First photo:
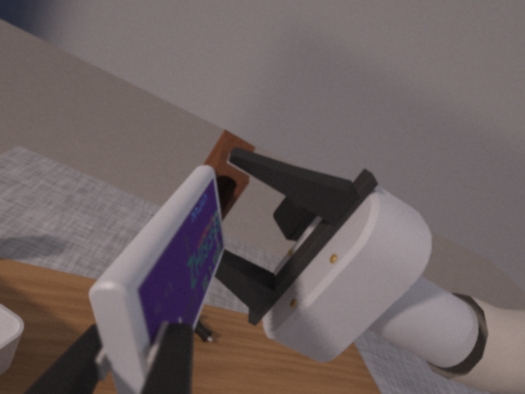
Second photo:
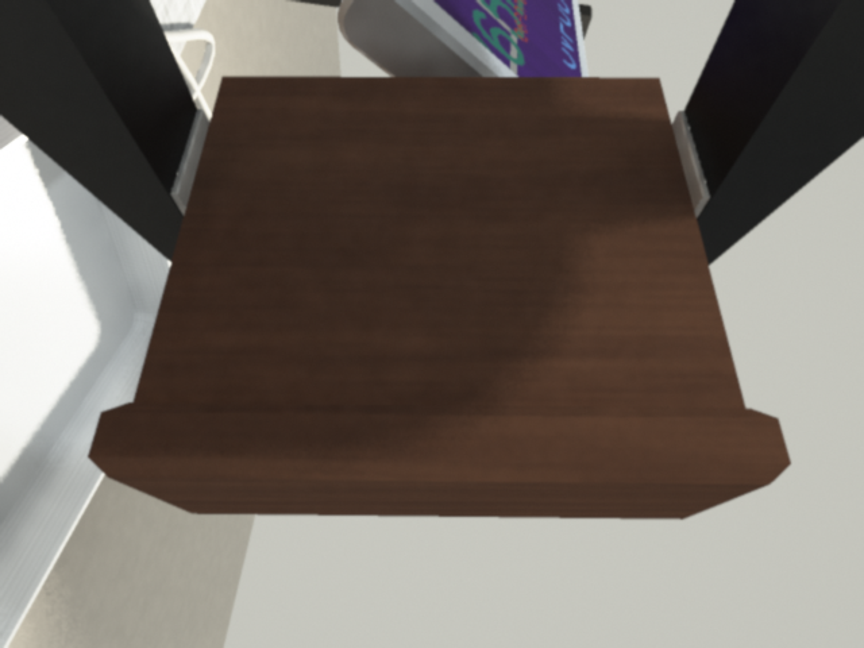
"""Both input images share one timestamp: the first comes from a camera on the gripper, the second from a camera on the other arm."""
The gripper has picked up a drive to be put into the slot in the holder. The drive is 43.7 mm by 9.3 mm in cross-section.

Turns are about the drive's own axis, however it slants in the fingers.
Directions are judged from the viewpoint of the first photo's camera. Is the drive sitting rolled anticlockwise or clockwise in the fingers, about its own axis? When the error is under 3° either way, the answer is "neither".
Anticlockwise
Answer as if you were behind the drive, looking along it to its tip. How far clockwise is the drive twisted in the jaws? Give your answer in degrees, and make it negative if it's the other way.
-6
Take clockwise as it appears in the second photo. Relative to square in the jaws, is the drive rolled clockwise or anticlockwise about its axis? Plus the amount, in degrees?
Clockwise, 6°
